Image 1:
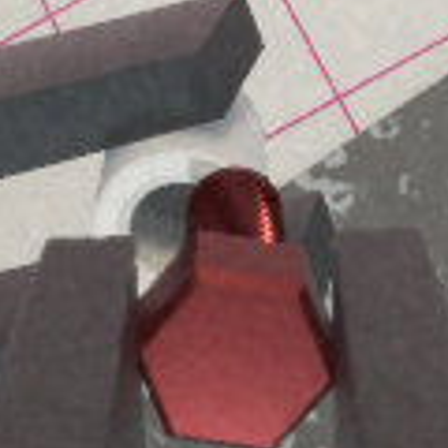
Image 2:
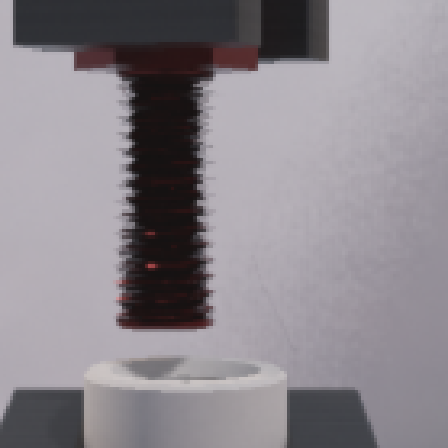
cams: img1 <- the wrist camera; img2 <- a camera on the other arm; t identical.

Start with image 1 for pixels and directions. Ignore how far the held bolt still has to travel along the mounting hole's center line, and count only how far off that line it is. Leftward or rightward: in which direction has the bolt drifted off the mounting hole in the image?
Rightward

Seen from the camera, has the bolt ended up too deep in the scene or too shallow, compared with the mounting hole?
Too shallow

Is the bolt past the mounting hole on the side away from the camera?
No

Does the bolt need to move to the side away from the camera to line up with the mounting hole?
Yes
